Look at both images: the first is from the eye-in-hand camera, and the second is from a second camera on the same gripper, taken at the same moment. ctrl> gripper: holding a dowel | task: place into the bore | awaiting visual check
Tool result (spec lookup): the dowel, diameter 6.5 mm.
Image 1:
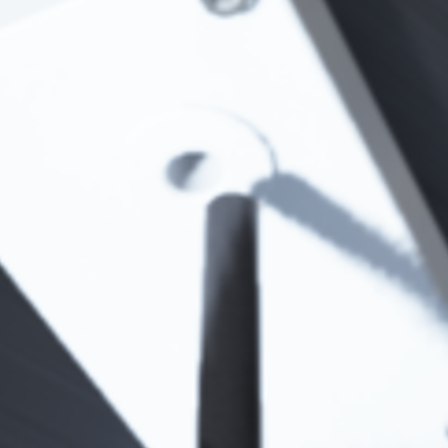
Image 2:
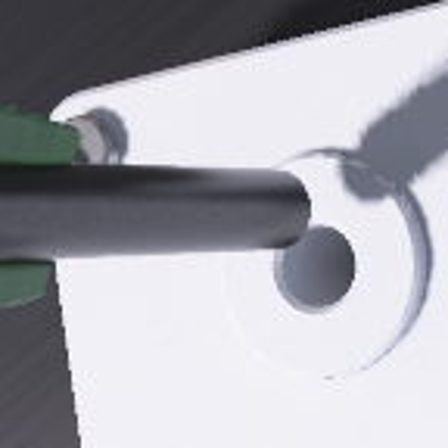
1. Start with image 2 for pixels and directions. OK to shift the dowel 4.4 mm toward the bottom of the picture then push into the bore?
Not yet. Tilt the dowel's tail end 4 deg further from the camera, pivoting on its leading end. Then make that move, and guide it straight in.
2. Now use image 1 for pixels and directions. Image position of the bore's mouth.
(195, 175)
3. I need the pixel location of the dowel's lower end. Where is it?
(231, 211)
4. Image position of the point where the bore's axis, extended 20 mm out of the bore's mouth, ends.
(191, 298)
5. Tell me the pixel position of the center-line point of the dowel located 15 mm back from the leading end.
(230, 315)
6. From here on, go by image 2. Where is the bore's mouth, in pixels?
(315, 265)
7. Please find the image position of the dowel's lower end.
(274, 209)
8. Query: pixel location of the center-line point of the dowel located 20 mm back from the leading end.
(157, 210)
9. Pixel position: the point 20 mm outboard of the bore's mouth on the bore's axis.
(191, 263)
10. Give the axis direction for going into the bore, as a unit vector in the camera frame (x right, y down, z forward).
[0.43, 0.03, 0.90]
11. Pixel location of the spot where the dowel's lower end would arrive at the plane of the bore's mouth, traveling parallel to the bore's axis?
(317, 212)
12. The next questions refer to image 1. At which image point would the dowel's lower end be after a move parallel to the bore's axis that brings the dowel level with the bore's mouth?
(231, 169)
